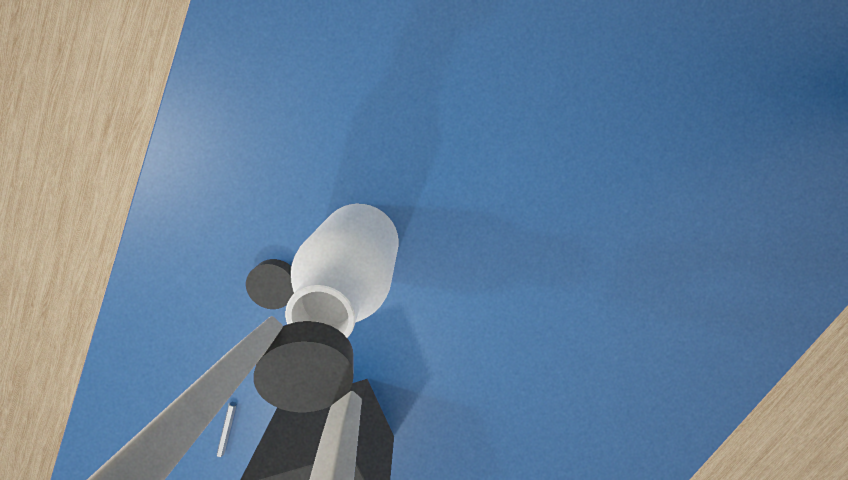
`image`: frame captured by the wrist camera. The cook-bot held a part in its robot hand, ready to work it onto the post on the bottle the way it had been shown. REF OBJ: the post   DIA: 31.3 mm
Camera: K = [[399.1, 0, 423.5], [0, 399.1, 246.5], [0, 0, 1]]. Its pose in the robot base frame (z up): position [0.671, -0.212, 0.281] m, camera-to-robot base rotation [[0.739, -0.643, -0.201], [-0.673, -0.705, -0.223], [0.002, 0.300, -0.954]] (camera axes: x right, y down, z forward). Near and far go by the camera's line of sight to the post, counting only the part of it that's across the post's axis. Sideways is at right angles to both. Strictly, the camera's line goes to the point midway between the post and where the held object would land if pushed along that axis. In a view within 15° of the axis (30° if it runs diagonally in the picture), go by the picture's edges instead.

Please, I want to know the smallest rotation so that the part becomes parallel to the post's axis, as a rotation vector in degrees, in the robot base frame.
[-14, 1, 0]
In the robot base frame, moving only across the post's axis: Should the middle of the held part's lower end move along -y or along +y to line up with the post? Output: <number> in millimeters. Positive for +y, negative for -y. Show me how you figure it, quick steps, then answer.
Move right ≈ -2.7 mm, along [0.34, -0.94, 0.00]
Move to the far side ≈ -3.8 mm, along [-0.94, -0.34, 0.00]
y: -2.7 × -0.94 + -3.8 × -0.34 = 3.8 mm
Final answer: 3.8
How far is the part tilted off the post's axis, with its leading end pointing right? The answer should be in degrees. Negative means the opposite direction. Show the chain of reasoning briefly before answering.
Leading end at (307, 356)
10 mm back along its center line: (305, 375)
If it were straight, that would be at (300, 371)
The difference has a component of 6.0 px right
At about 2.71 px/mm, that's 6.0 / 2.71 = 2.2 mm
Its back end leans asin(2.2 / 10) = 13° that way, so its leading end points left
Final answer: -13
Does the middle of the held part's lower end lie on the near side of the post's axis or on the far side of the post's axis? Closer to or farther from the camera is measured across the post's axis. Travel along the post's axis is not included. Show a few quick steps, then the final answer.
Leading end at (307, 356), post at (320, 317)
Gap along the axis ≈ 23.8 mm
Pushed straight on, it lands at (322, 326)
Its miss has a component of 7.4 px to the far side
Scale that way ≈ 1.97 px/mm
Offset = 7.4 / 1.97 = 3.8 mm
Final answer: Far side
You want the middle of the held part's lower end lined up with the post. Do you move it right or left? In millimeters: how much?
Left, 2.7 mm
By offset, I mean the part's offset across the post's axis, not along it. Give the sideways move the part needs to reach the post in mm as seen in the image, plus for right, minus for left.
-2.7 mm
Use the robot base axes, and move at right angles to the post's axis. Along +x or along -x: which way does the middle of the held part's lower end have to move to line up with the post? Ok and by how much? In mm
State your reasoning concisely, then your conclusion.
Move right ≈ -2.7 mm, along [0.34, -0.94, 0.00]
Move to the far side ≈ -3.8 mm, along [-0.94, -0.34, 0.00]
x: -2.7 × 0.34 + -3.8 × -0.94 = 2.7 mm
Final answer: +x, 2.7 mm
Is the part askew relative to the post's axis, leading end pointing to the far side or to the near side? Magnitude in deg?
Near side, 6 degrees
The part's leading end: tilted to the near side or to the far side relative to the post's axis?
Near side
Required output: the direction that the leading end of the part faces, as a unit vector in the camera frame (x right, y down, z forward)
[-0.15, -0.47, 0.87]
